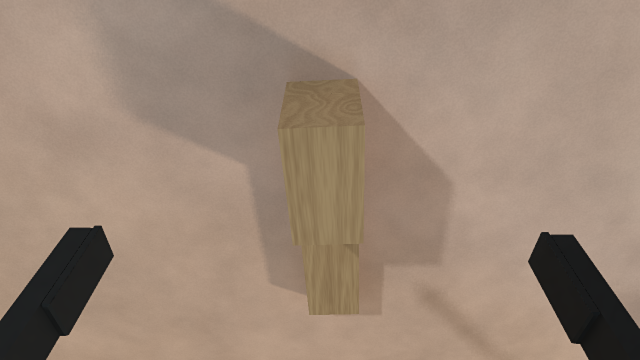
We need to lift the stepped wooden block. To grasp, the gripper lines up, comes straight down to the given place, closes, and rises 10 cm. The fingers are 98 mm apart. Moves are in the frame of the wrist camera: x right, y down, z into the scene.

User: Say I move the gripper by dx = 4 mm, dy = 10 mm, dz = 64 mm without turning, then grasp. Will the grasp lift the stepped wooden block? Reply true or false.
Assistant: false

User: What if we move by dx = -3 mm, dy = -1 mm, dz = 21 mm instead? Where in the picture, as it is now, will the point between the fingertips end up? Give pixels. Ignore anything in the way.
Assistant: (309, 228)

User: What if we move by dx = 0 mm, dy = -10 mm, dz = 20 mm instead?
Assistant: (320, 198)

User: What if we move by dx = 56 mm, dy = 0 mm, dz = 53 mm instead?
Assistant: (475, 220)

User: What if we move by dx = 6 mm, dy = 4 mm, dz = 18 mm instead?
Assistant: (342, 247)

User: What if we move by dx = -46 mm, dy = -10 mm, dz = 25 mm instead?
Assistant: (163, 194)

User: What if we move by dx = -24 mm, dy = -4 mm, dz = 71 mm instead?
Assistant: (262, 206)

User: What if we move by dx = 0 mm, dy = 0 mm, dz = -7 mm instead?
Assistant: (320, 248)
